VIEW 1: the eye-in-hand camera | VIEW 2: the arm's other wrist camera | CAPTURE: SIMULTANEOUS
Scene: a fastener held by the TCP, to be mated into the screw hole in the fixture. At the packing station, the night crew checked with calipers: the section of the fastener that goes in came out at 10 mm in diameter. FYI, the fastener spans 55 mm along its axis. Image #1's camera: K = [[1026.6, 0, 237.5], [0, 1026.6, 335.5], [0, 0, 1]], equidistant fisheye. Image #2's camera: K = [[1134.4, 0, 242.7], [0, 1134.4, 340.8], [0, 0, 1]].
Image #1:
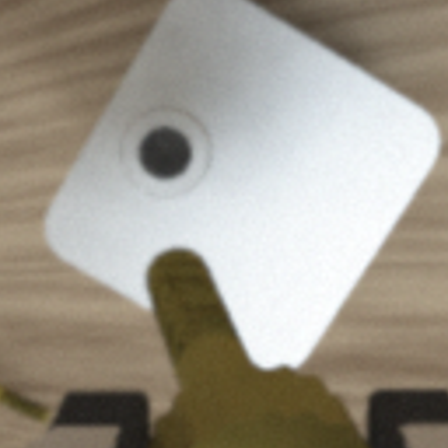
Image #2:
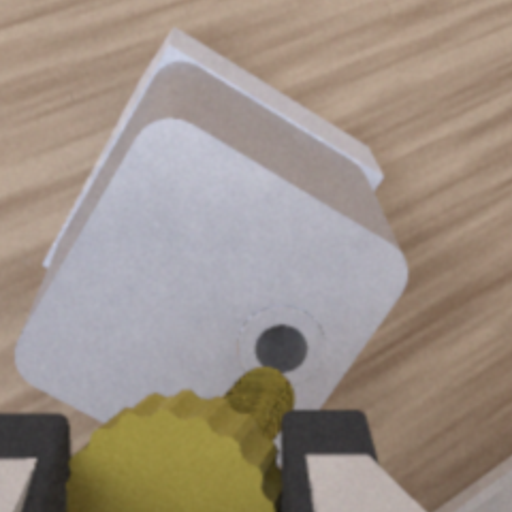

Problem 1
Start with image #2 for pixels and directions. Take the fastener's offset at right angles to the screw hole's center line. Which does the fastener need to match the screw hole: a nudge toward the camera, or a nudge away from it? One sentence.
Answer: It needs a nudge away from the camera.

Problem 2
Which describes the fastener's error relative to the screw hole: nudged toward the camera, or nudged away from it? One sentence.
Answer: It's nudged toward the camera.

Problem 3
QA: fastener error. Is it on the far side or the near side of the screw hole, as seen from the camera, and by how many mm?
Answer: Near side, 12.6 mm

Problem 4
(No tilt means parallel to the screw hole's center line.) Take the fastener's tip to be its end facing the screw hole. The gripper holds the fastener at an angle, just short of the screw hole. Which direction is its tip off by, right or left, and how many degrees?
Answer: Right, 12.0 degrees

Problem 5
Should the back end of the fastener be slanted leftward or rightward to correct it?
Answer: It should be slanted rightward.

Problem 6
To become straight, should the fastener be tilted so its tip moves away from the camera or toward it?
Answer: It should be tilted so its tip moves toward the camera.

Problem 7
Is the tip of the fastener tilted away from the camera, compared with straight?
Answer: Yes

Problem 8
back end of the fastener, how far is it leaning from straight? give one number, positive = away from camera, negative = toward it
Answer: -13.5°

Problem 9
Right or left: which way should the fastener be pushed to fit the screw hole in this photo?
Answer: It should be pushed to the right.

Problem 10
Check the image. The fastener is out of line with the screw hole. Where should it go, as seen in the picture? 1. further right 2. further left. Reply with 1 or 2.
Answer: 1
